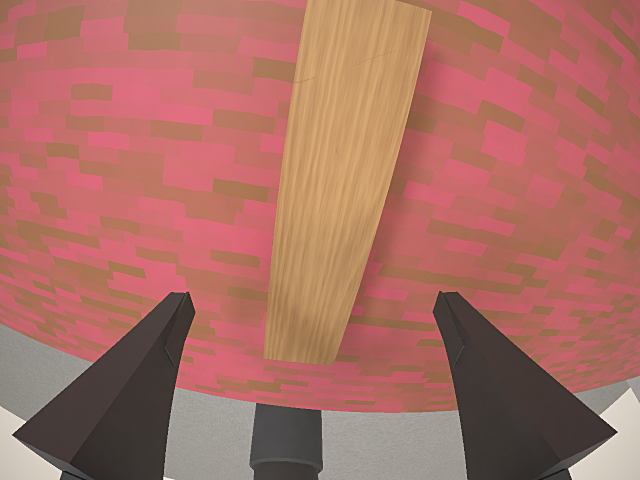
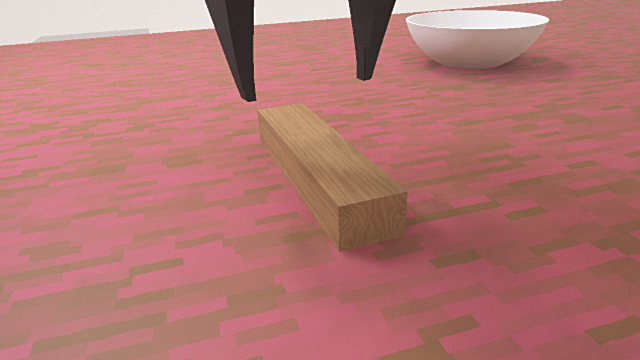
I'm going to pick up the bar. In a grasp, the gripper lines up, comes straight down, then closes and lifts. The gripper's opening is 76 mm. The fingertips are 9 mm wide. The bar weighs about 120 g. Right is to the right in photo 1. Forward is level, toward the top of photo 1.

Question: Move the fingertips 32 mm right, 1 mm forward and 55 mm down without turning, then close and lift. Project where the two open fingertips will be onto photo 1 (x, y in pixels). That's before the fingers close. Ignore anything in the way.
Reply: (301, 213) and (461, 215)

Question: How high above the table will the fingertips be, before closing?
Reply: 10 mm

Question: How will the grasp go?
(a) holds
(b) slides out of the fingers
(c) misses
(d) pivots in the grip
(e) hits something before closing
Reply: e

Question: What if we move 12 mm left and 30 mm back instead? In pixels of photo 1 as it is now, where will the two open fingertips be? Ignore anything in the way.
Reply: (183, 356) and (384, 360)

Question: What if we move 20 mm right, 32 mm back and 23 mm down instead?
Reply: (270, 320) and (444, 316)

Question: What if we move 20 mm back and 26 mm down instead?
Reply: (222, 294) and (406, 293)

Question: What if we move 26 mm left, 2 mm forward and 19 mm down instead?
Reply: (144, 260) and (349, 262)

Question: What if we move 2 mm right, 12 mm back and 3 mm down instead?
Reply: (209, 320) and (430, 319)

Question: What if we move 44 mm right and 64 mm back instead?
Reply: (329, 405) and (483, 389)

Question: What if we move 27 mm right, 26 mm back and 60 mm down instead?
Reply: (293, 258) and (438, 257)
